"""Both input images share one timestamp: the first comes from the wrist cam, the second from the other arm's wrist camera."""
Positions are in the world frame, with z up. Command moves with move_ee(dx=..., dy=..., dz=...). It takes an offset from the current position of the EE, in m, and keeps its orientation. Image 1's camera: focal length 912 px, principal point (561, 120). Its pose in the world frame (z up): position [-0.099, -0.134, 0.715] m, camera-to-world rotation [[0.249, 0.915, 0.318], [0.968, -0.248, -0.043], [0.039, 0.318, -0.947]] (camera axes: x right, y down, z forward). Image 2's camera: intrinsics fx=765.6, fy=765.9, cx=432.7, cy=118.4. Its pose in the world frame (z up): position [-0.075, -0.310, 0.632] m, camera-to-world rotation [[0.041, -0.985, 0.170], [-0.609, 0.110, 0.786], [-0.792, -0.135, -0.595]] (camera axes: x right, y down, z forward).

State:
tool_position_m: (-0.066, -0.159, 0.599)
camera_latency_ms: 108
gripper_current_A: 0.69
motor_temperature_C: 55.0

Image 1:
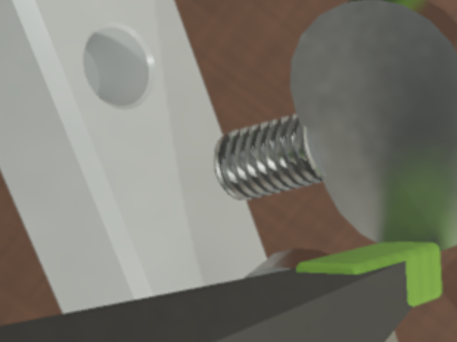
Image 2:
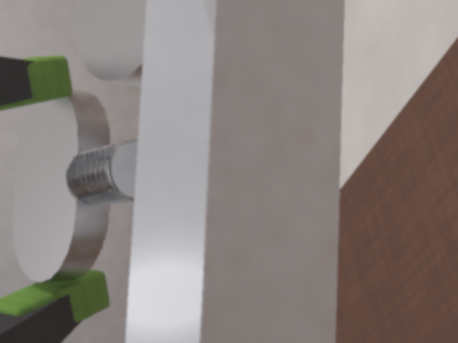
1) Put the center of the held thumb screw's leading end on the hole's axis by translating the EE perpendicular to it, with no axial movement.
move_ee(dx=-0.017, dy=0.000, dz=0.000)

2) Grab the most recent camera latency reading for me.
108 ms

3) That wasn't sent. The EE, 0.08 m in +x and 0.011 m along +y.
move_ee(dx=0.080, dy=0.011, dz=0.000)
